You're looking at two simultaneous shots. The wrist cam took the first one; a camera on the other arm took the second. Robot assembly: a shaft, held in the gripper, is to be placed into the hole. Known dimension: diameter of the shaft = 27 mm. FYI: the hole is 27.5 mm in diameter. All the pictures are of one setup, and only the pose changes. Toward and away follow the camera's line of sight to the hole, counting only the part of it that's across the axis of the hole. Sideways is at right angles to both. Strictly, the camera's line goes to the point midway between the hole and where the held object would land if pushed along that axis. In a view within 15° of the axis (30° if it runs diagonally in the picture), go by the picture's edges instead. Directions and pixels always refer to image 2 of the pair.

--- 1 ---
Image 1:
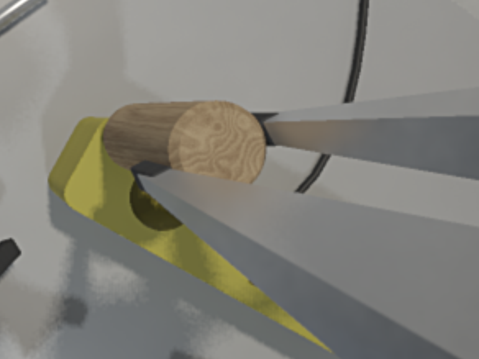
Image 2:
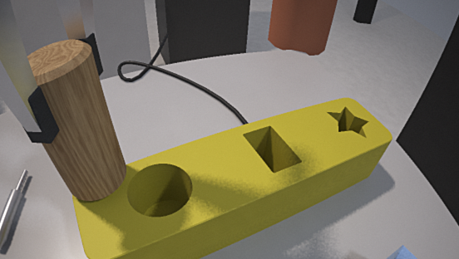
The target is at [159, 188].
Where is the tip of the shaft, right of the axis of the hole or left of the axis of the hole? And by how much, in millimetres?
left, 22.9 mm
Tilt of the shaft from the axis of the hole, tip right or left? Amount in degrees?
0.0°
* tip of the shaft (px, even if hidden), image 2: [97, 177]
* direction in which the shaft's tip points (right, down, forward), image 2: [-0.01, 0.56, 0.83]

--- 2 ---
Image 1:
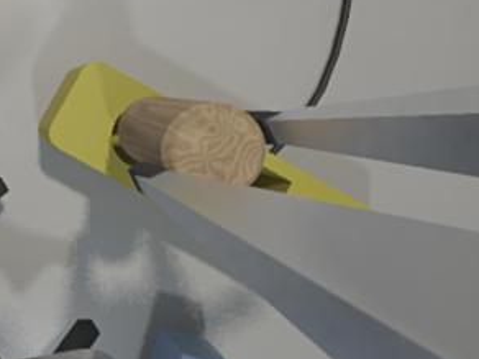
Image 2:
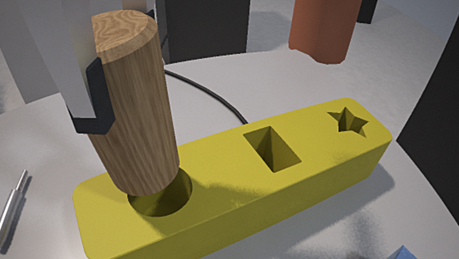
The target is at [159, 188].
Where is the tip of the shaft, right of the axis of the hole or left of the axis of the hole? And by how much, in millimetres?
left, 3.4 mm
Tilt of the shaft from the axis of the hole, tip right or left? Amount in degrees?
right, 2.9°
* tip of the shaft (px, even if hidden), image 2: [145, 168]
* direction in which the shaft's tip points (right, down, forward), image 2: [0.01, 0.48, 0.88]

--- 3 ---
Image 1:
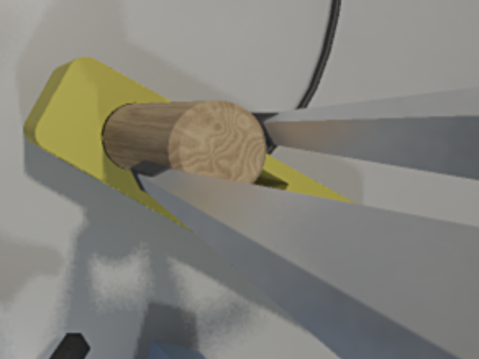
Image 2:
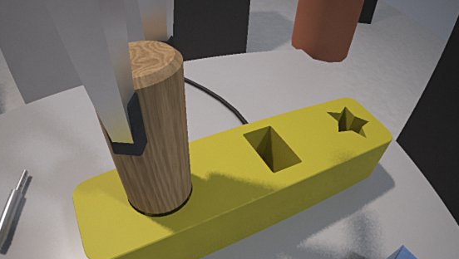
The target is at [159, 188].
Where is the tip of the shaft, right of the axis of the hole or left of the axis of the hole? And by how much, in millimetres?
0.0 mm
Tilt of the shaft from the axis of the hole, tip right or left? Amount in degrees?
0.0°
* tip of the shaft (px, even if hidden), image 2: [159, 188]
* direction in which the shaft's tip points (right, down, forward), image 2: [-0.01, 0.56, 0.83]

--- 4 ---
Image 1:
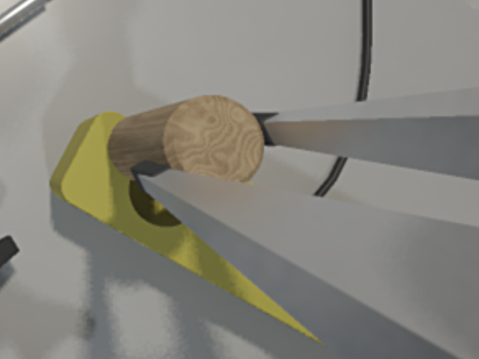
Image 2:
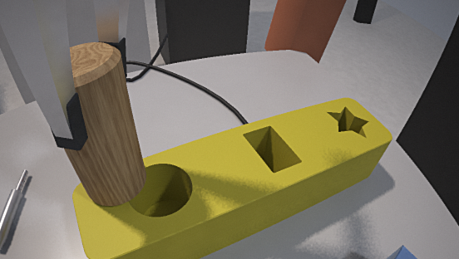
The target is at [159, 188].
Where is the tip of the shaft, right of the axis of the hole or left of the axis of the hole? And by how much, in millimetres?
left, 16.3 mm
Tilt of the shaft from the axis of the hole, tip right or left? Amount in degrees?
left, 0.9°
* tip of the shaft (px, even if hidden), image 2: [116, 182]
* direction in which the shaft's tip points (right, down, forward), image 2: [-0.03, 0.56, 0.83]
